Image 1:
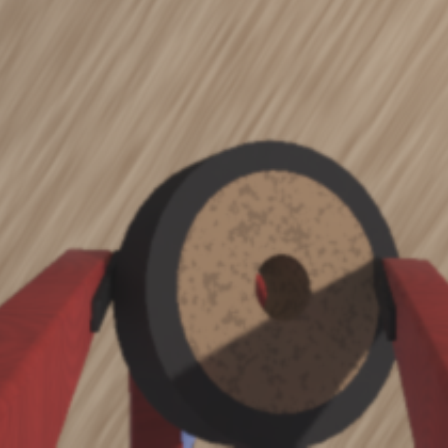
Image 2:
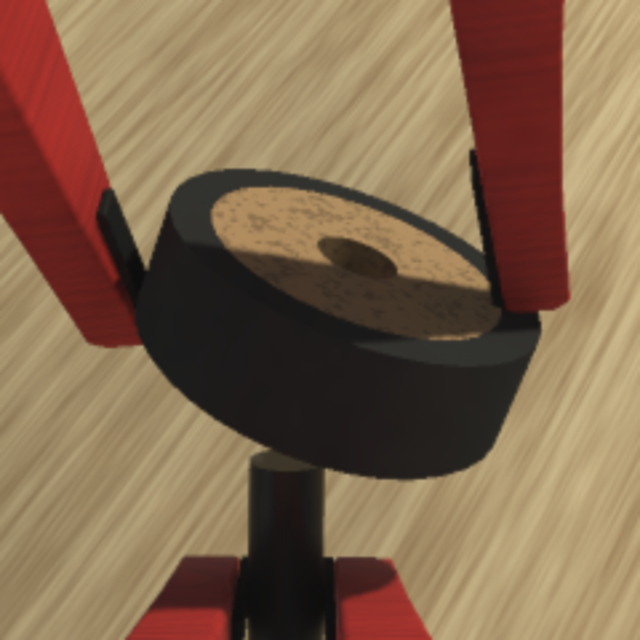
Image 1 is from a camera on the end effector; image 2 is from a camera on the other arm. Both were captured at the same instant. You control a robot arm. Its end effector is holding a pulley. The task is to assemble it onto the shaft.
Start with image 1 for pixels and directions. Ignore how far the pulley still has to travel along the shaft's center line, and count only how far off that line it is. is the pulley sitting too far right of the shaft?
yes
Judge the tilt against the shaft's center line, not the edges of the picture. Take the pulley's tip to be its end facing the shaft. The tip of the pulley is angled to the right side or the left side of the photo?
It is angled to the left side.
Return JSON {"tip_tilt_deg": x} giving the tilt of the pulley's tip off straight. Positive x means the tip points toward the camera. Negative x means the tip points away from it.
{"tip_tilt_deg": -6}
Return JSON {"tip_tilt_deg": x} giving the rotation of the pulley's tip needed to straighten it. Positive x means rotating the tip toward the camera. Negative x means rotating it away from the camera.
{"tip_tilt_deg": 6}
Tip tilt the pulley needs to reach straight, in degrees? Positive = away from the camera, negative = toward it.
-6°
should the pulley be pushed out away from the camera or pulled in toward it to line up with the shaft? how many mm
pushed out away from the camera, 0.8 mm
